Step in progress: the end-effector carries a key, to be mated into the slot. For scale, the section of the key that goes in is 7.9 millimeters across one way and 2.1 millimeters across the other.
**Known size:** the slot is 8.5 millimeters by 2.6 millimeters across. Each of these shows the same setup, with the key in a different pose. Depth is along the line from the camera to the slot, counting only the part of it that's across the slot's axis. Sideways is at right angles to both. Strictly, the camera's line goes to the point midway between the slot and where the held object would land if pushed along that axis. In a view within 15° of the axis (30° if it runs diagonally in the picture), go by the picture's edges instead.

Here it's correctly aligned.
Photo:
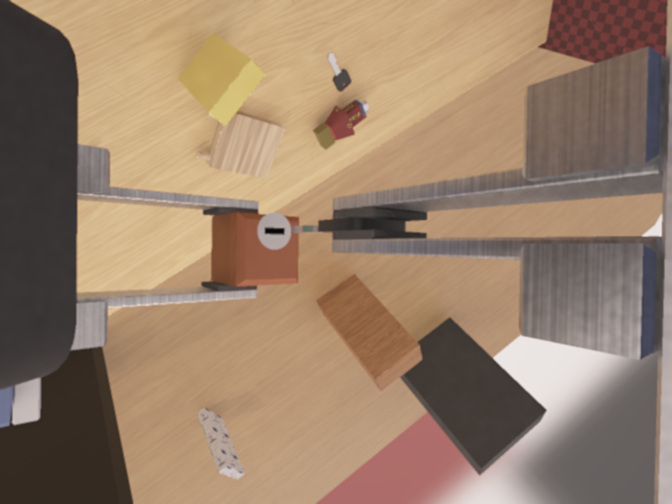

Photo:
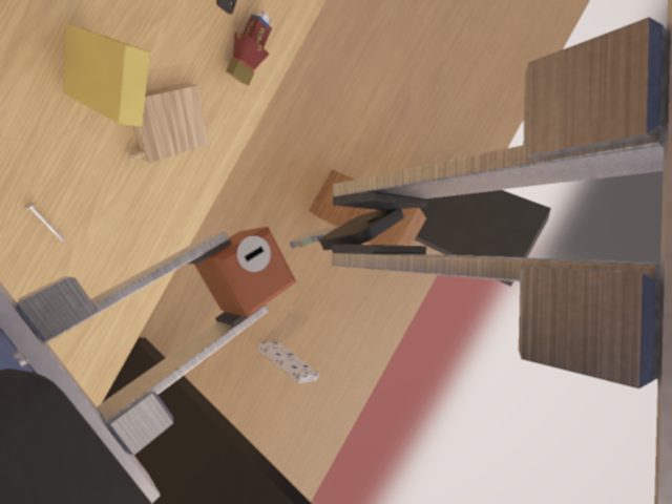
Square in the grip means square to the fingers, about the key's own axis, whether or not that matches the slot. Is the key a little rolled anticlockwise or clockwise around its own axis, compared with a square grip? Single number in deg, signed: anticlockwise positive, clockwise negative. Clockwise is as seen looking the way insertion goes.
+27
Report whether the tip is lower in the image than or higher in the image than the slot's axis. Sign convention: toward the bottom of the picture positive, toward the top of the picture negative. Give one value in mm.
-3.3
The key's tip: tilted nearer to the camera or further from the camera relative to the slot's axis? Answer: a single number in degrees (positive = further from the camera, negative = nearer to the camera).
-2
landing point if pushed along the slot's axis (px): (259, 244)
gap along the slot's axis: 26.2 mm

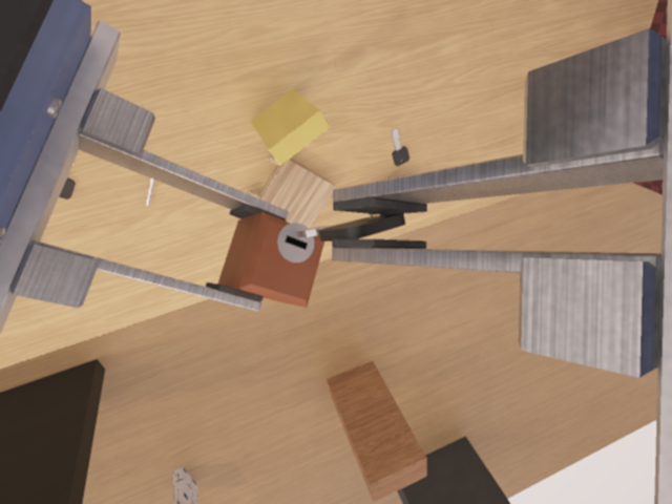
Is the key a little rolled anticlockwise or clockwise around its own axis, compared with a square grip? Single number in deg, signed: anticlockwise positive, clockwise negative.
+15
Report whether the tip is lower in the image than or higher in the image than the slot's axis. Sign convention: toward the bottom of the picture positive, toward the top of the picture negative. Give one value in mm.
-3.1
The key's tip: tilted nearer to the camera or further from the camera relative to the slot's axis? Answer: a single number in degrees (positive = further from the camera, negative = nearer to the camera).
-2
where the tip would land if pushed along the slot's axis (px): (299, 233)
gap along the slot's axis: 2.4 mm

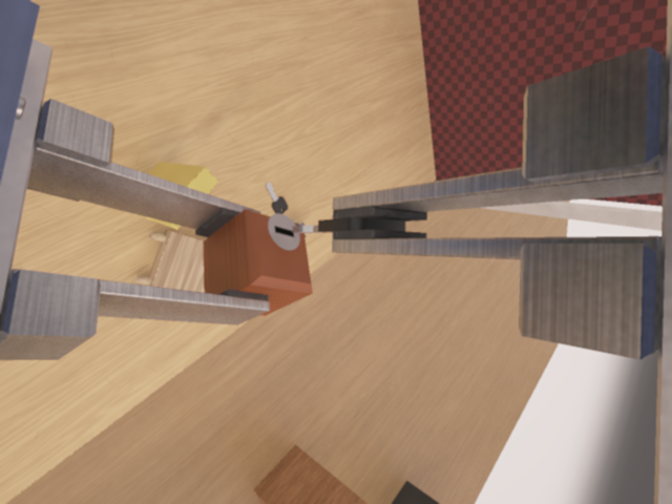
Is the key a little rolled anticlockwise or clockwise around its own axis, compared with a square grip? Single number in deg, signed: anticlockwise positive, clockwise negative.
0
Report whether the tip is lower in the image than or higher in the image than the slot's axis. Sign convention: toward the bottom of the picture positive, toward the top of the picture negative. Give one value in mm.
+2.0
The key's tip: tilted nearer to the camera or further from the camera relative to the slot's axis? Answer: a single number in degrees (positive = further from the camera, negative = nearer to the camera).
+23
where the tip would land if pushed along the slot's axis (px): (288, 235)
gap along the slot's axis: 5.0 mm

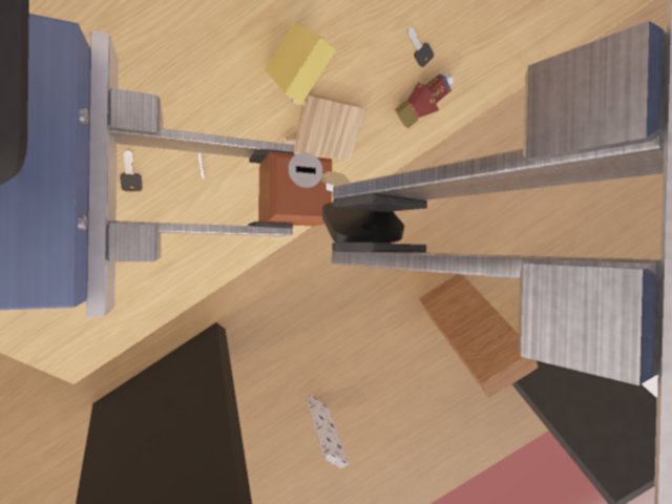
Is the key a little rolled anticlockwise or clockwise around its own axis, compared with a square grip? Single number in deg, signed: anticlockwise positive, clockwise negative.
+8
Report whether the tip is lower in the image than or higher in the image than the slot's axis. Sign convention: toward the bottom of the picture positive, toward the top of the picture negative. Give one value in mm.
+6.0
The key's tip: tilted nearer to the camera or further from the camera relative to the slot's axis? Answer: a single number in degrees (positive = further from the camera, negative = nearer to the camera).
+20
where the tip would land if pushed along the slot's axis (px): (311, 184)
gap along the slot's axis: 23.5 mm

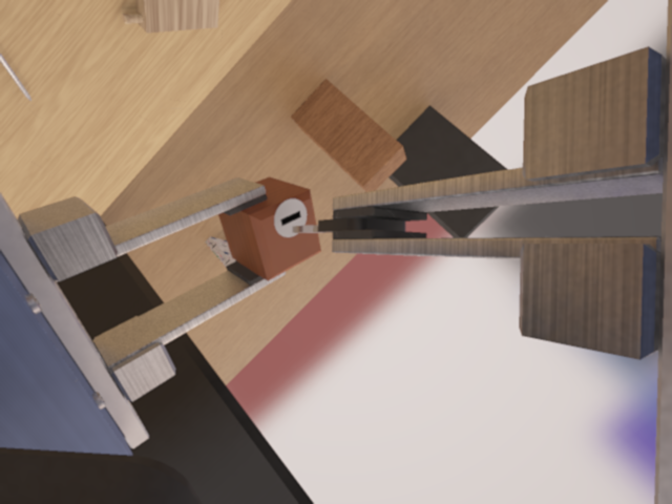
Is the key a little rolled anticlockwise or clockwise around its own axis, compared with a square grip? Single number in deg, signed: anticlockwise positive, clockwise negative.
0
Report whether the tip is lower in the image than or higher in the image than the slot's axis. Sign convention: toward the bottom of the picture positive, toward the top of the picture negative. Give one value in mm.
+2.8
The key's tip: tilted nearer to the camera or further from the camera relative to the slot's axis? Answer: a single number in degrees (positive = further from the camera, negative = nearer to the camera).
+12
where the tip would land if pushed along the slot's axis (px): (286, 225)
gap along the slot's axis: 6.6 mm

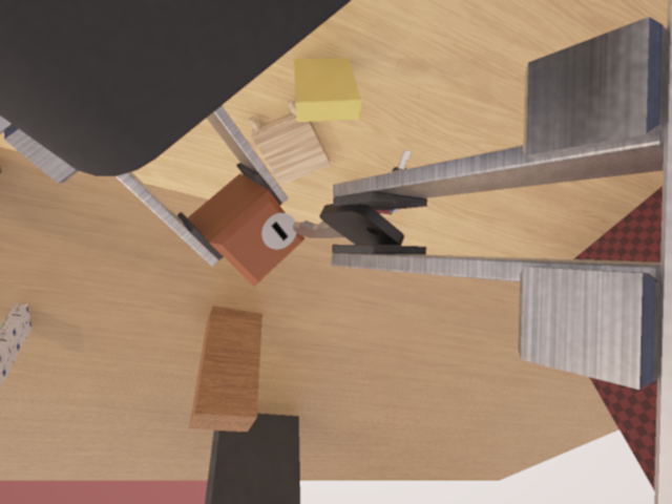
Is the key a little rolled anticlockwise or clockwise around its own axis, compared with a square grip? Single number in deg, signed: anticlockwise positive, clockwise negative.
-28
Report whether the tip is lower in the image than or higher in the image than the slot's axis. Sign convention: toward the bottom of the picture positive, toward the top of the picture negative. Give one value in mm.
-4.1
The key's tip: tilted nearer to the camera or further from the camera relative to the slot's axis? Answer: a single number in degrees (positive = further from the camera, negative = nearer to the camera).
+10
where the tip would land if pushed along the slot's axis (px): (284, 220)
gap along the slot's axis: 10.2 mm

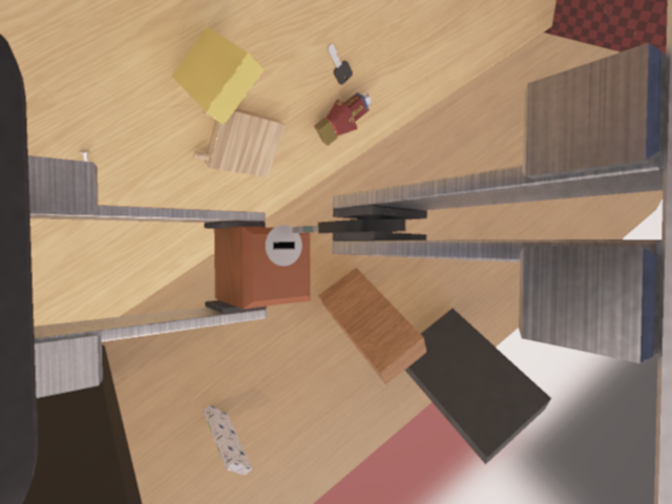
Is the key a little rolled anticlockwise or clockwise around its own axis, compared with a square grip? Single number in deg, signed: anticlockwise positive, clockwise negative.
+3
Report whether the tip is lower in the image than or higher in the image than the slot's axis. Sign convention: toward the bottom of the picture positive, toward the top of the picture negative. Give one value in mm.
-5.2
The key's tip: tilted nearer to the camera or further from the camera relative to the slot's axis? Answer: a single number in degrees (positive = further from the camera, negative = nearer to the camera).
0
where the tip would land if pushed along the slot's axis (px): (293, 230)
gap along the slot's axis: 2.7 mm
